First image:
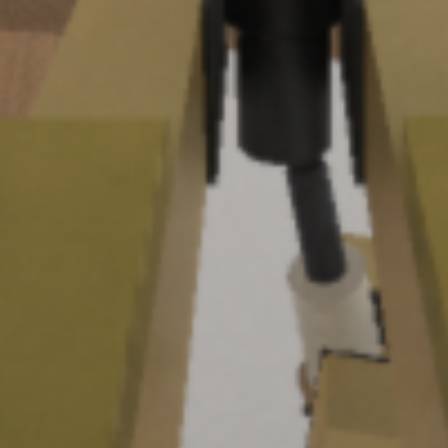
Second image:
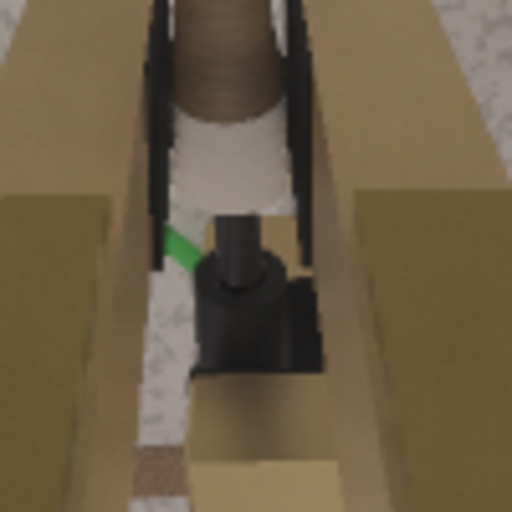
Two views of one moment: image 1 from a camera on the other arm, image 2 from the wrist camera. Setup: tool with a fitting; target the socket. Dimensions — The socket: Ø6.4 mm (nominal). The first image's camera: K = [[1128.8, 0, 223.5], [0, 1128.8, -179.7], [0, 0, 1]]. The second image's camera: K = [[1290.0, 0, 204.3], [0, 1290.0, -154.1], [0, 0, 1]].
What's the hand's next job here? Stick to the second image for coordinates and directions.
Swing the fitting's rear end 9° away from the camera, pivoting on its tip. Move the fitting 0.3 cm away from the camera. Then slide it straight in.
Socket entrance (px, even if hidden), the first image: [284, 141]
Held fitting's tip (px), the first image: [305, 163]
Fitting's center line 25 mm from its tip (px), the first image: [336, 320]
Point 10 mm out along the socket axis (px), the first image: [285, 207]
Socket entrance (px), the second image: [239, 275]
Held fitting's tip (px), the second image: [240, 271]
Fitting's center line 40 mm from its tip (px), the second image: [224, 39]
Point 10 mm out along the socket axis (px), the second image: [237, 215]
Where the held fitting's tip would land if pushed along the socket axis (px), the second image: [240, 290]
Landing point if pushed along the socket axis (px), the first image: [305, 142]
